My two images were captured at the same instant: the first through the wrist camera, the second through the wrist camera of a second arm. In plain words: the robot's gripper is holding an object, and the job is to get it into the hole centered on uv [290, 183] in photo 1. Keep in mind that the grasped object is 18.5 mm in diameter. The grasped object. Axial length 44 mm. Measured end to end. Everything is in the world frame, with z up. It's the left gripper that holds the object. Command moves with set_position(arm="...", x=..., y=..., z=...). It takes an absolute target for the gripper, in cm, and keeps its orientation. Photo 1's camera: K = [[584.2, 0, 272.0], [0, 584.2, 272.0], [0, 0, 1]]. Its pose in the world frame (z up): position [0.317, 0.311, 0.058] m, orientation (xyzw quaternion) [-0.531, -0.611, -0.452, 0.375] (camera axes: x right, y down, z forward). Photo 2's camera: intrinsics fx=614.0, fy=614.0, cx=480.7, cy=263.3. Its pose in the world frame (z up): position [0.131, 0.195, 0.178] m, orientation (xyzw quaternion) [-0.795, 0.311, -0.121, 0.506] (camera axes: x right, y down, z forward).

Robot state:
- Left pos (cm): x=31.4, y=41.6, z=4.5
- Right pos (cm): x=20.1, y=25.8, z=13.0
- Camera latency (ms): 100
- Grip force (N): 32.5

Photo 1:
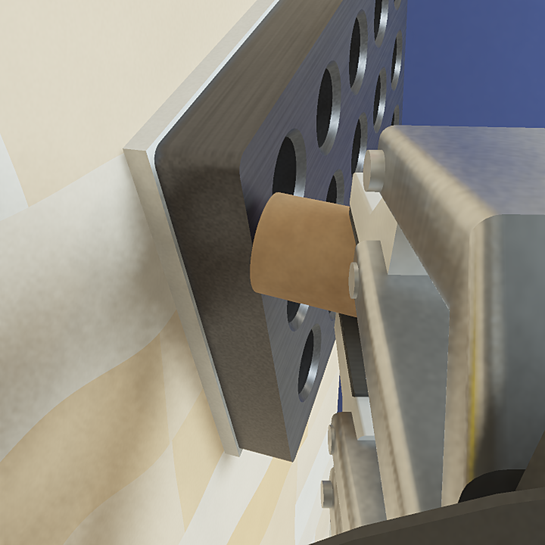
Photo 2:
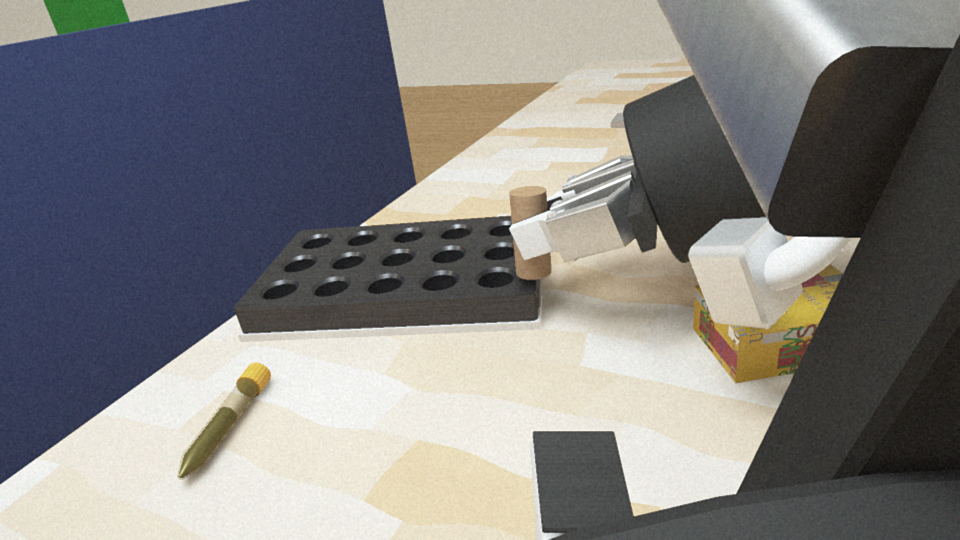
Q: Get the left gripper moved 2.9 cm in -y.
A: set_position(arm="left", x=31.4, y=38.7, z=4.5)
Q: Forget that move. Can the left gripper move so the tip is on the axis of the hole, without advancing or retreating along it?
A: set_position(arm="left", x=30.1, y=43.2, z=4.5)
